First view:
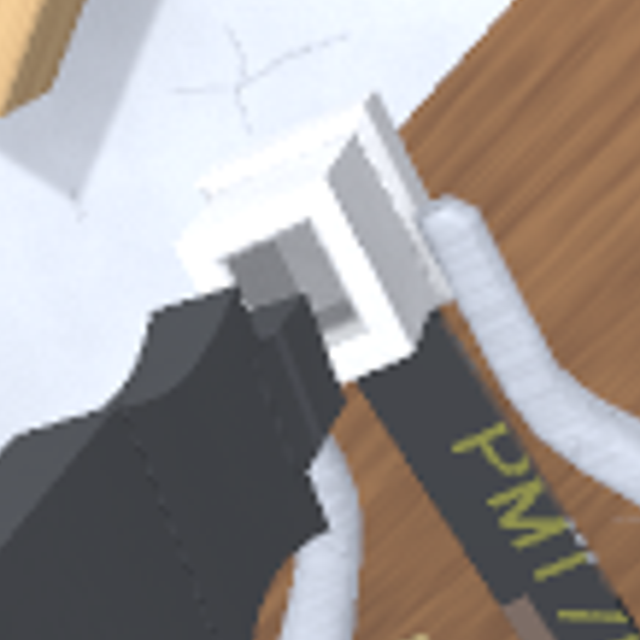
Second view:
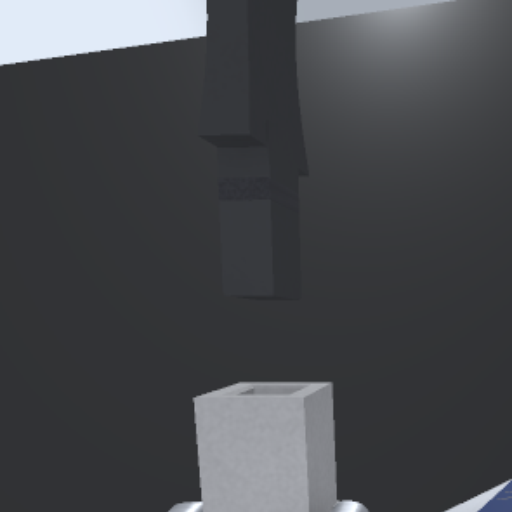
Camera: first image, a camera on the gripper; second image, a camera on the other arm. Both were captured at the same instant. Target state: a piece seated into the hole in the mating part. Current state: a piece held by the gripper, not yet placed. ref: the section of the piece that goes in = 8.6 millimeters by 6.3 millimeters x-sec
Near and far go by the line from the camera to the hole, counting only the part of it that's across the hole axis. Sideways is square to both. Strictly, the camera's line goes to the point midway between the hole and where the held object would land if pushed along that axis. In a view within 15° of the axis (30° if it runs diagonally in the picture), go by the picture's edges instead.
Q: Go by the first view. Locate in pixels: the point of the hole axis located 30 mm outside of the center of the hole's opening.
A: (223, 422)
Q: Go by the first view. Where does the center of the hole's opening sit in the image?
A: (294, 299)
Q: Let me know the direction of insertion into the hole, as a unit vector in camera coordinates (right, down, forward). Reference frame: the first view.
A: [-0.01, -0.34, 0.94]
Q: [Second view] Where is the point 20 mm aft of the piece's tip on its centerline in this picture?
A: (258, 131)
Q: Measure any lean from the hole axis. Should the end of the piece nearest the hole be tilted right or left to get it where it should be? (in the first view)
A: left
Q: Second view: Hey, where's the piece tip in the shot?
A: (264, 297)
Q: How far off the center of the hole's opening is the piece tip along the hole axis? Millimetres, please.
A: 11.8 mm
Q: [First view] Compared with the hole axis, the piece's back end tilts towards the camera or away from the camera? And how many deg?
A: 2.1° towards
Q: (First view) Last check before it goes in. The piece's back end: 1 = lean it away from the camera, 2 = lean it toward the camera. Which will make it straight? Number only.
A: 1
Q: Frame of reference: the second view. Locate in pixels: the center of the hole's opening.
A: (269, 389)
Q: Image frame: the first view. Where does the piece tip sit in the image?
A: (286, 358)
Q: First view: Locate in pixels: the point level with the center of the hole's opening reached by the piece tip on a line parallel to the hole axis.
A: (310, 314)
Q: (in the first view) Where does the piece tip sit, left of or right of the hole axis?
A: right
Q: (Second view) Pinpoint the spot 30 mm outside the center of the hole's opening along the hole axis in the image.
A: (255, 148)
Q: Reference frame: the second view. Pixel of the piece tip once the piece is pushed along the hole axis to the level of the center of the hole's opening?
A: (269, 390)
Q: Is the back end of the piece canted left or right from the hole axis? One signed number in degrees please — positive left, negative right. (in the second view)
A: -1.4
